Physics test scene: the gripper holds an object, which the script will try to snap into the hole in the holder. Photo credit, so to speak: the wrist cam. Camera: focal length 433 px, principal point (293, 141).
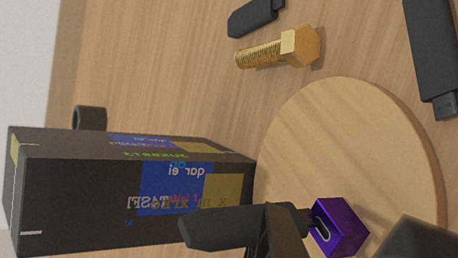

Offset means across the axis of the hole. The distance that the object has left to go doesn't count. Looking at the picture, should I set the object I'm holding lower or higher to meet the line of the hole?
lower

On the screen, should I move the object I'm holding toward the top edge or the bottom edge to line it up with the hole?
bottom

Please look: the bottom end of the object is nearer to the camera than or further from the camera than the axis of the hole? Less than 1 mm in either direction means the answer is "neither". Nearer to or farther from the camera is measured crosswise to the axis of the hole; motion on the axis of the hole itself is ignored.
Further

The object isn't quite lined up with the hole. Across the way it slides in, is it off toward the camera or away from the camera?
away

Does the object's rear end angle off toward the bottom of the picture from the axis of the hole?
Yes

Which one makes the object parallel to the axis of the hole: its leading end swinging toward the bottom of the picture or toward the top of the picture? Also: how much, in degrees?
Down, 2°
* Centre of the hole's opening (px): (321, 228)
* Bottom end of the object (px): (313, 217)
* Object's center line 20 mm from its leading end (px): (265, 223)
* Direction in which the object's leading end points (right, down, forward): [0.80, 0.02, 0.60]
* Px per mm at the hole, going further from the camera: 2.0

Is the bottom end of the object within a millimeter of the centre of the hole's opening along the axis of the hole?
Yes
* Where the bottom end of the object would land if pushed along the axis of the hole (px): (314, 217)
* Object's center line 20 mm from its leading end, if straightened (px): (266, 221)
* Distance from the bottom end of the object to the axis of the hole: 5 mm
